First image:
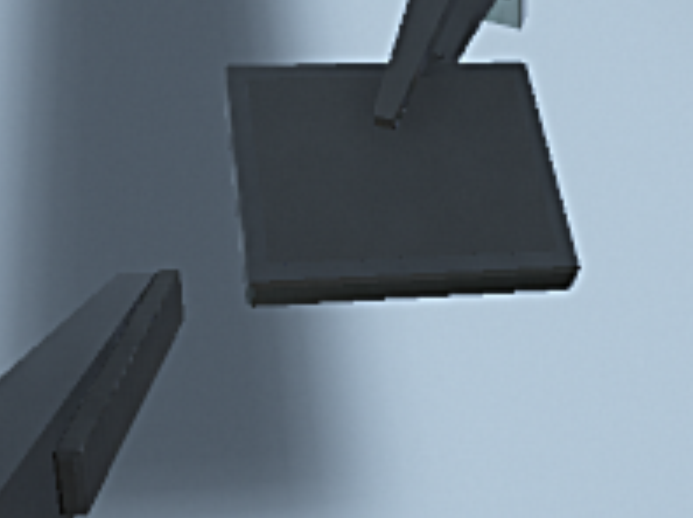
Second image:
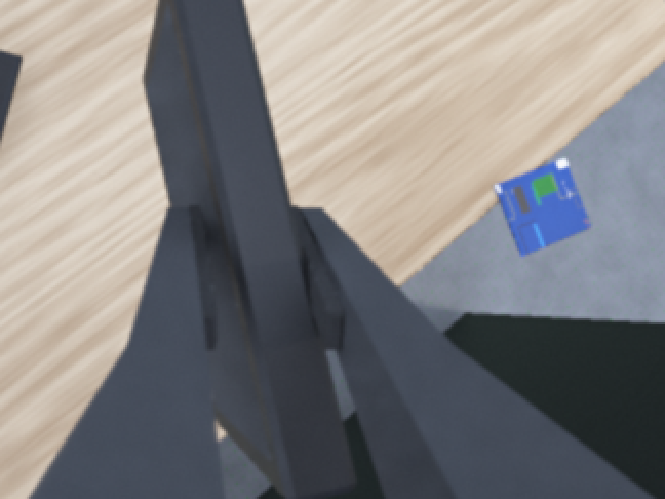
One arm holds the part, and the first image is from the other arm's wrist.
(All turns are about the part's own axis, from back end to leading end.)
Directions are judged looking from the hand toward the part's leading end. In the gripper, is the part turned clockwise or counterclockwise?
Counterclockwise
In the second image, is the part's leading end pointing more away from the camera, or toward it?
Away
